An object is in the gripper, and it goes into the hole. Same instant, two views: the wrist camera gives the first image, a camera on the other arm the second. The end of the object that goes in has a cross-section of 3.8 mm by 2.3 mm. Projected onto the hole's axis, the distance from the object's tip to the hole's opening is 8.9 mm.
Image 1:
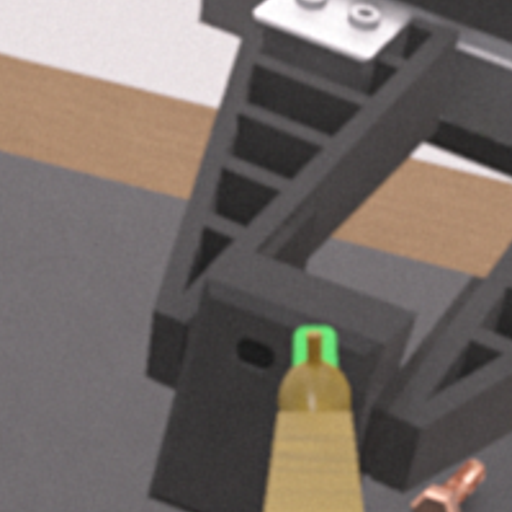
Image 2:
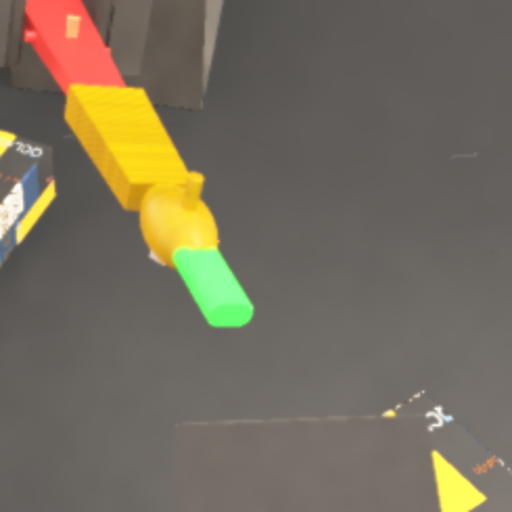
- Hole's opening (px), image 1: [254, 354]
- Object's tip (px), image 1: [315, 337]
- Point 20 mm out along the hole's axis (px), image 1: [183, 405]
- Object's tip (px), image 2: [230, 315]
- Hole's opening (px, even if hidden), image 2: [327, 450]
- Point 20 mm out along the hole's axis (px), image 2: [310, 278]
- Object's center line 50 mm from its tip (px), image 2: [64, 37]
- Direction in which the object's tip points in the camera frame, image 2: [0.39, 0.67, -0.63]
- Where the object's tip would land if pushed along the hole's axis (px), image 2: [234, 397]
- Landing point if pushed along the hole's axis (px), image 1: [340, 317]
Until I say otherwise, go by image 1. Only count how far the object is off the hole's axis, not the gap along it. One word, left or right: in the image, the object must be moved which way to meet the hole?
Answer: left
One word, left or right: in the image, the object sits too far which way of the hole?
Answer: right
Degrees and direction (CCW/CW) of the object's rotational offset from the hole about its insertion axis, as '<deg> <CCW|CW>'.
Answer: 15.8 CCW
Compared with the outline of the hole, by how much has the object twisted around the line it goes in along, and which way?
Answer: Anticlockwise, 15.8°.
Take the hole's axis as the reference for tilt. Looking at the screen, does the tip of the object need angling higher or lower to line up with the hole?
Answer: Lower
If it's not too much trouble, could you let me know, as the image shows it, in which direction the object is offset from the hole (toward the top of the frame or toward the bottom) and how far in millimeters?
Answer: Toward the top of the frame, 4 mm
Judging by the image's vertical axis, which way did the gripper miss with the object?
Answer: Up
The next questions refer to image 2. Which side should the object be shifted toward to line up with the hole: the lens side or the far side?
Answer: the far side
